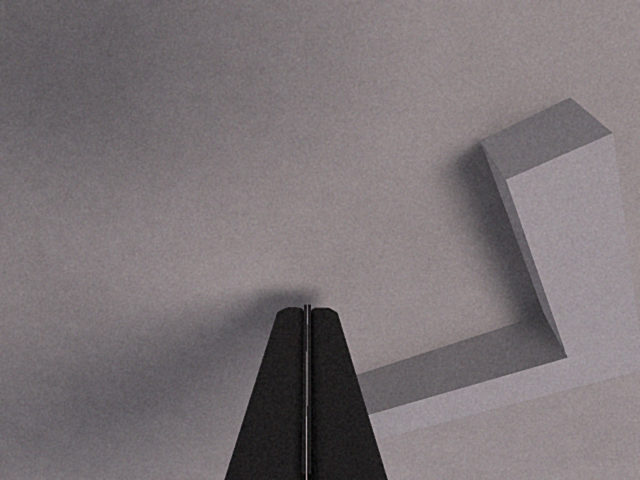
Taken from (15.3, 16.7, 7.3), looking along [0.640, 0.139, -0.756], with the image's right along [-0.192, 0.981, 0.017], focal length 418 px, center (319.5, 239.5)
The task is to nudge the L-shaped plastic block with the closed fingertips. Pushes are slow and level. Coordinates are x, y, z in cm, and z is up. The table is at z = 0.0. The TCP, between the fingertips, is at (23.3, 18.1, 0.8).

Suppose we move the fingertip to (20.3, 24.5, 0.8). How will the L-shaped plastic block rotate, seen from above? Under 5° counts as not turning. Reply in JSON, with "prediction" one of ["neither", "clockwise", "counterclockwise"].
{"prediction": "clockwise"}

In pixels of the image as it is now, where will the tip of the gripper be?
(616, 264)

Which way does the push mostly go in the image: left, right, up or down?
right

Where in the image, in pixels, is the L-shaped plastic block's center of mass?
(515, 326)
